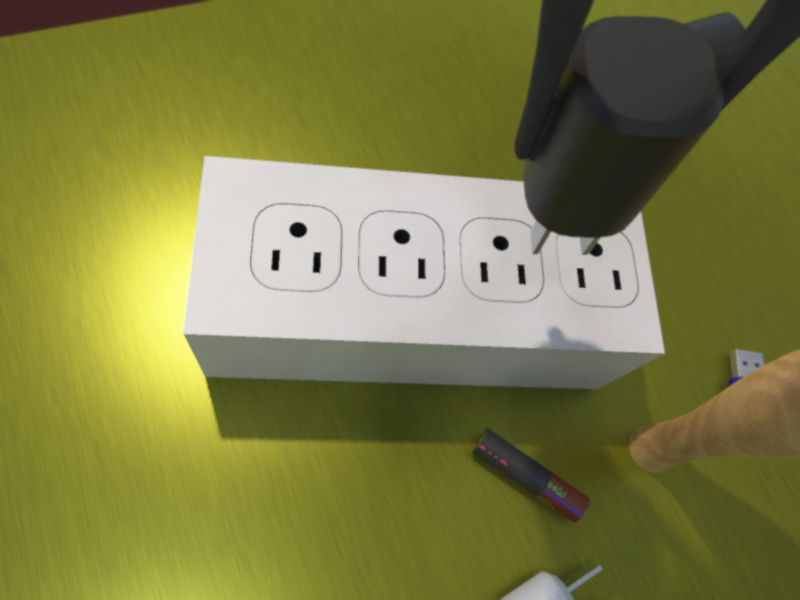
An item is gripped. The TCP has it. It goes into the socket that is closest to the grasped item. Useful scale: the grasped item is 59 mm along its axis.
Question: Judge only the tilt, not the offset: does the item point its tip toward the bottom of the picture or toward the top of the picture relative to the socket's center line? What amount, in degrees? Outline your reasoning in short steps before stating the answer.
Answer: Tip at [556, 226]
50 mm back along its center line: [631, 100]
If it were straight, that would be at [658, 99]
The difference has a component of 2.6 px toward the bottom of the picture
At about 4.45 px/mm, that's 2.6 / 4.45 = 0.6 mm
Its back end leans asin(0.6 / 50) = 1° that way, so its tip points toward the top of the picture
So: up, 1°
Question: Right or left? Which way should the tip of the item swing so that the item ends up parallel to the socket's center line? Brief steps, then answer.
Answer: Tip at [556, 226]
50 mm back along its center line: [631, 100]
If it were straight, that would be at [658, 99]
The difference has a component of 27.4 px left
At about 5.05 px/mm, that's 27.4 / 5.05 = 5.4 mm
Its back end leans asin(5.4 / 50) = 6° that way, so its tip points right
So: left
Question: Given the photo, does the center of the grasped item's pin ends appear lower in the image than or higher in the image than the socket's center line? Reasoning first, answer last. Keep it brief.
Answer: Tip at [556, 226], socket at [501, 259]
Gap along the axis ≈ 44.3 mm
Pushed straight in, it lands at [504, 291]
Its miss has a component of 32.0 px toward the bottom of the picture
Scale that way ≈ 2.81 px/mm
Offset = 32.0 / 2.81 = 11.4 mm
So: lower
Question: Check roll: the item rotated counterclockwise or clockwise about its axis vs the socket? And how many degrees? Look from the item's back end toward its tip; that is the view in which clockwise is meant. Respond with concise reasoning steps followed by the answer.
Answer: Across its tip, its midline runs from [529, 225] to [583, 226]
Matched to the socket, that would run from [529, 225] to [583, 226]
So it's rolled about 0°
So: 0°
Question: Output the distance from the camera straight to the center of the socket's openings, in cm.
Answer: 21.2 cm
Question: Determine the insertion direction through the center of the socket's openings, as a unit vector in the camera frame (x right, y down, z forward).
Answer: [-0.15, 0.36, 0.92]
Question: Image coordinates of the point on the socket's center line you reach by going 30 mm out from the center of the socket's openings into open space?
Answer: [533, 214]
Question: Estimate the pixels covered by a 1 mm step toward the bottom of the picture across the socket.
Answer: 2.8
